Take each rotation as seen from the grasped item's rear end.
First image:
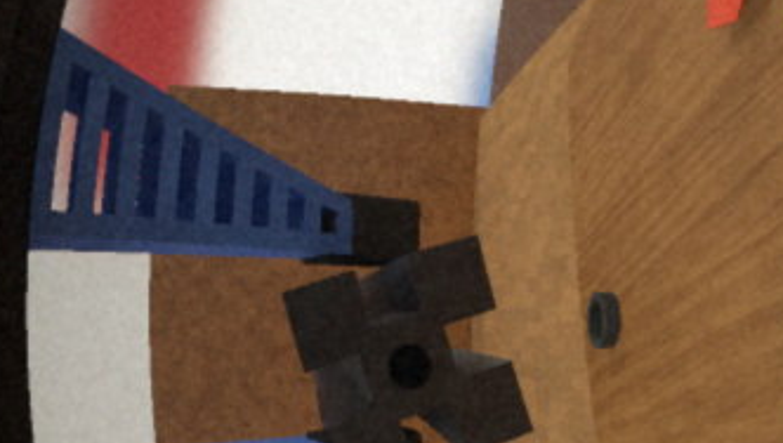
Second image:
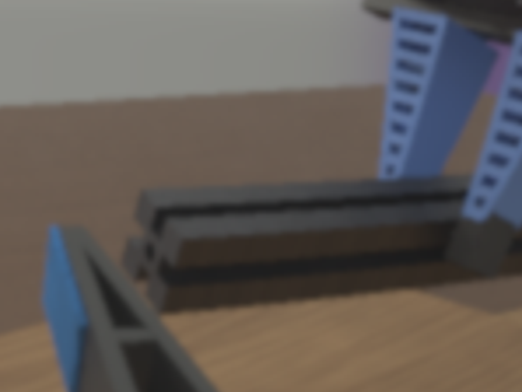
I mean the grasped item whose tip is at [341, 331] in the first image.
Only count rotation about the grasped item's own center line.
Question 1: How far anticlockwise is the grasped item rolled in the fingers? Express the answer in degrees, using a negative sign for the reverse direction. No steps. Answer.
+17
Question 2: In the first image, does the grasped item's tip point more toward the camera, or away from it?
away
